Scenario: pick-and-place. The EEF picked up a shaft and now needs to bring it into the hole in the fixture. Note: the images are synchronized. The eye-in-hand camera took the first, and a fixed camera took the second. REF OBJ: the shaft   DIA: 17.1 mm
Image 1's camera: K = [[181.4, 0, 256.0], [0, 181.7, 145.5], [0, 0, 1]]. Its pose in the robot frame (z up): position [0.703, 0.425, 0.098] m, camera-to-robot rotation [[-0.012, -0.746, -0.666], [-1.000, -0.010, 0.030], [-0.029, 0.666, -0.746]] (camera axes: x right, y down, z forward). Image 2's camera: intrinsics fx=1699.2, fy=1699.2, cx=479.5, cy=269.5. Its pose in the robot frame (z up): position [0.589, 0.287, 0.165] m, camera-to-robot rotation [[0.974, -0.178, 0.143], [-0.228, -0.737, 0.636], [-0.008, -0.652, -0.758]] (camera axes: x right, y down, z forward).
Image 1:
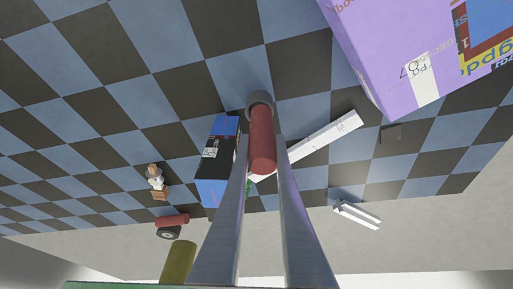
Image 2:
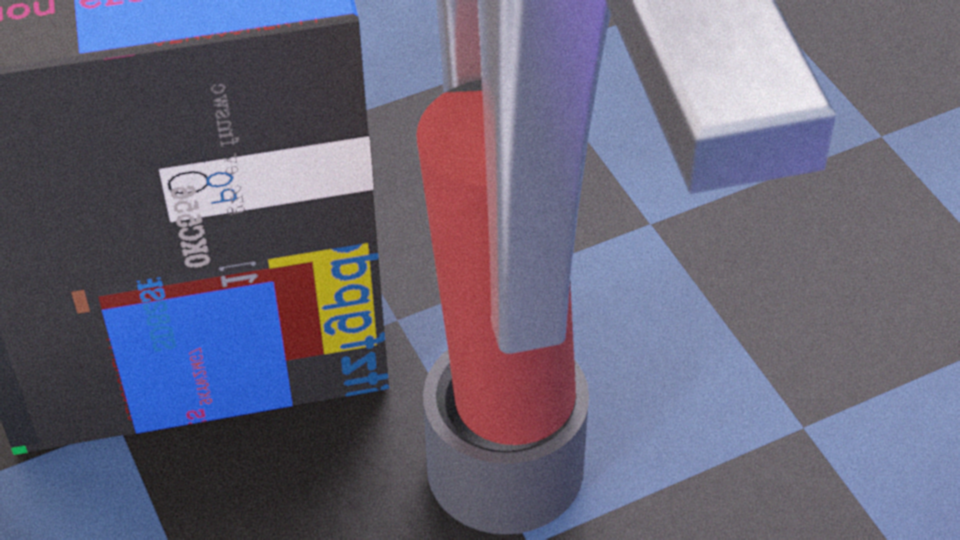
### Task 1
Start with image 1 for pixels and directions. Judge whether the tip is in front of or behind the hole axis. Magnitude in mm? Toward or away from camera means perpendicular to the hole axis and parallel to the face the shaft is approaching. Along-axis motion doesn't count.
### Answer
in front, 1.0 mm
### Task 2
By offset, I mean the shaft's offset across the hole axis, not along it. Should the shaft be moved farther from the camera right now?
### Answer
Yes
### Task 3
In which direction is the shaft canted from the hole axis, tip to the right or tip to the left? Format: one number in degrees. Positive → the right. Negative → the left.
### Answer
-1.2
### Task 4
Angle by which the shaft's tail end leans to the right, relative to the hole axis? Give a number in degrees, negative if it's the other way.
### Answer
+1.2
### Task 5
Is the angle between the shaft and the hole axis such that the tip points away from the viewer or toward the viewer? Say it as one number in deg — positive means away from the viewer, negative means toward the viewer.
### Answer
-4.0
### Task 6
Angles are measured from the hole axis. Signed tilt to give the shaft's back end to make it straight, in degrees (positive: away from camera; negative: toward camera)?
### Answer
-4.0°
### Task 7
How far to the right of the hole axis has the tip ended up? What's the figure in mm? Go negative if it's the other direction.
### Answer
+1.8
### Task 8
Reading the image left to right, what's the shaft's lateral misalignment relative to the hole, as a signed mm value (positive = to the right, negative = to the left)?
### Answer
+1.8 mm
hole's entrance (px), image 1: (259, 112)
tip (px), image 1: (261, 113)
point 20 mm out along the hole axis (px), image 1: (258, 127)
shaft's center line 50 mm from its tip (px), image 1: (262, 161)
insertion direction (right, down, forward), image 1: [0.03, -0.67, 0.75]
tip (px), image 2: (515, 393)
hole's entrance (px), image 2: (506, 394)
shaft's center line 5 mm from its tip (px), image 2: (513, 373)
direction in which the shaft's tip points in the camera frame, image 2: [0.07, 0.62, 0.78]
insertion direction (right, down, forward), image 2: [0.01, 0.65, 0.76]
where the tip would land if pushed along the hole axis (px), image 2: (515, 403)
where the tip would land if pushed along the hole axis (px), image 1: (261, 111)
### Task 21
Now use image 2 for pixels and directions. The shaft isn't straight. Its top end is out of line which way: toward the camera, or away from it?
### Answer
toward
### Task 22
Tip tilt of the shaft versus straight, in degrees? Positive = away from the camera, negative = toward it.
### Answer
+2.1°
